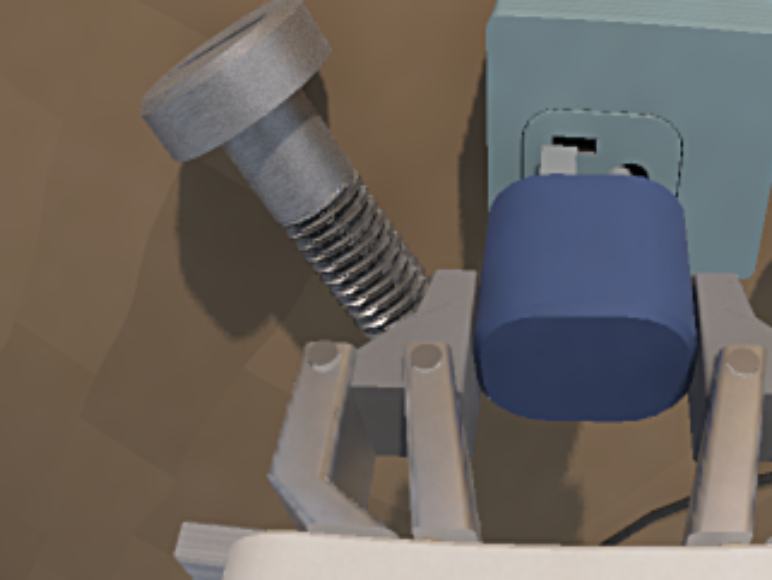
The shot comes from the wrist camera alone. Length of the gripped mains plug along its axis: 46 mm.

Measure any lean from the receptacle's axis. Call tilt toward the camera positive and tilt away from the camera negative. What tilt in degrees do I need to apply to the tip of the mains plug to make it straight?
-10°
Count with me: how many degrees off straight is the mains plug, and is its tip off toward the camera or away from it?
10 degrees, toward the camera.
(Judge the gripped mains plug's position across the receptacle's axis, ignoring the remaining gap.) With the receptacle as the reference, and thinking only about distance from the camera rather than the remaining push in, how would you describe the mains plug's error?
Closer to the camera than the target
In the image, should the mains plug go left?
No
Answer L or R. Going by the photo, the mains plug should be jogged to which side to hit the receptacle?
R
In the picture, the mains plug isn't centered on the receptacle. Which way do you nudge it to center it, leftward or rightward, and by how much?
Rightward, 2.4 mm
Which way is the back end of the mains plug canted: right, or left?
It's canted right.
